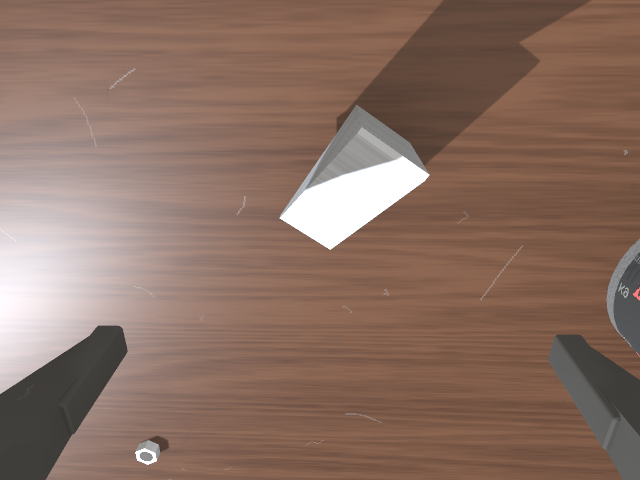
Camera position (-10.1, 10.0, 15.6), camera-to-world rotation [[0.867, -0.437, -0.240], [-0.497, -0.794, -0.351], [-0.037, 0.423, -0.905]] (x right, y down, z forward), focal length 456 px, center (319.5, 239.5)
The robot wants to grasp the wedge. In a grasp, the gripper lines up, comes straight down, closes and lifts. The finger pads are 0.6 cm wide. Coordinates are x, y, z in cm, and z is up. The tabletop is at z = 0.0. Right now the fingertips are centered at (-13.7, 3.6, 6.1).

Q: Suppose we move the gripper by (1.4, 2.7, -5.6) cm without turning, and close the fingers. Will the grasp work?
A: Yes

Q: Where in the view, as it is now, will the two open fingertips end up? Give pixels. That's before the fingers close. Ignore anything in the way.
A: (175, 167) and (496, 170)
